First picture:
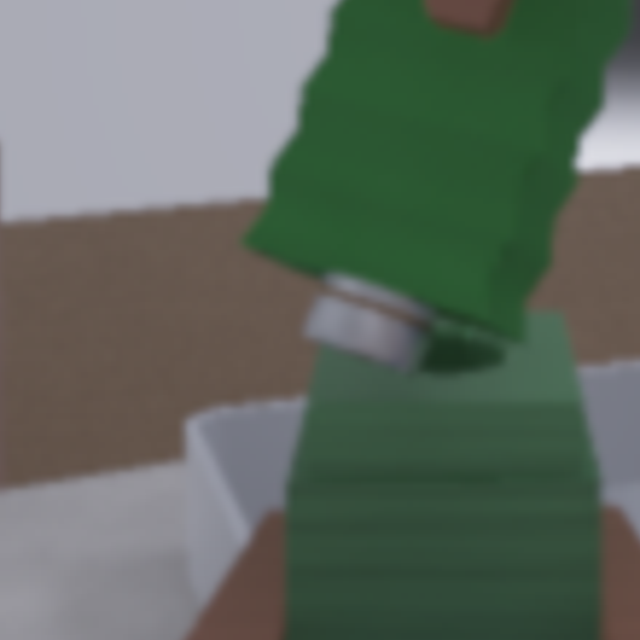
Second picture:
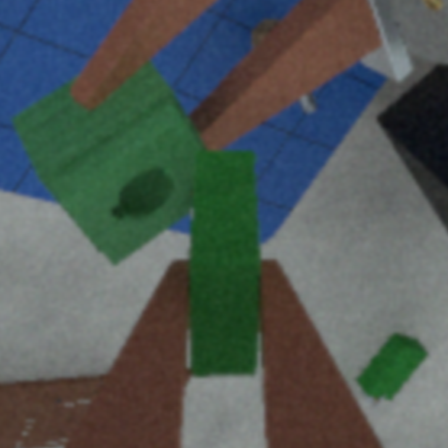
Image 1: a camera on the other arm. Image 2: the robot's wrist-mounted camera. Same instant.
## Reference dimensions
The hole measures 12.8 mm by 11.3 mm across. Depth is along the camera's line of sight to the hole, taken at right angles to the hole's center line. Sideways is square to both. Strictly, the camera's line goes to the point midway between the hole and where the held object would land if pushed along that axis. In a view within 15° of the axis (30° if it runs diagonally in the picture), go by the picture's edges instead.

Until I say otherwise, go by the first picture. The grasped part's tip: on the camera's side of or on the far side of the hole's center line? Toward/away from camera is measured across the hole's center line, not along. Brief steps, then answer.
The first picture: leading end at (359, 355), hole at (445, 352)
The second picture: leading end at (225, 188), hole at (147, 194)
Let g be the gap along the axis, d the offset away from the first picture's camera, and s the offset to the right in the first picture
s ≈ -7.3 mm
In the first picture it looks -0.2 mm out along the axis: 0.95 g + 0.3 d + 0.01 s = -0.2
In the second picture it looks 13.1 mm across the axis (right is positive): -1.0 d - 0.07 s = 13.1
Solving: g = 3.8 mm, d = -12.6 mm
Final answer: Camera's side
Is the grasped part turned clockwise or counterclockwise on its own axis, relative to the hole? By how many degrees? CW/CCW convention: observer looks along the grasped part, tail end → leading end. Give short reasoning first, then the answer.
Across its leading end, its midline runs from (311, 339) to (409, 372)
Matched to the hole, that would run from (306, 336) to (413, 374)
So it's rolled about 25° clockwise
Final answer: 25° clockwise
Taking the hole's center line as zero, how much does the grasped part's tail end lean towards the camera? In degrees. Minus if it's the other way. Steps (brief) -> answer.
If it were straight, the grasped part would be seen about 72° from end-on
It's seen about 92° from end-on
Its tail end leans 92 - 72 = 20° away from the camera, so its leading end points towards the camera
Final answer: -20
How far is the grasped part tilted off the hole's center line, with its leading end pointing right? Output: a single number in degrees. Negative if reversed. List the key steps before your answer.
Leading end at (359, 355)
20 mm back along its center line: (442, 128)
If it were straight, that would be at (359, 113)
The difference has a component of 82.7 px right
At about 12.14 px/mm, that's 82.7 / 12.14 = 6.8 mm
Its tail end leans asin(6.8 / 20) = 20° that way, so its leading end points left
Final answer: -20
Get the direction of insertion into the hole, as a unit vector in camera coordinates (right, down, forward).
[-0.01, 1.00, 0.09]
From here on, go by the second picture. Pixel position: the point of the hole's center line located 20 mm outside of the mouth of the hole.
(191, 267)
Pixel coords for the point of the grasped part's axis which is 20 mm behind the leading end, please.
(224, 253)
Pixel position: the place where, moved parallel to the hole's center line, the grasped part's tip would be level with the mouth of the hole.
(216, 176)
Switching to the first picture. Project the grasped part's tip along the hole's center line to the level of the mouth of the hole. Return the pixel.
(359, 401)
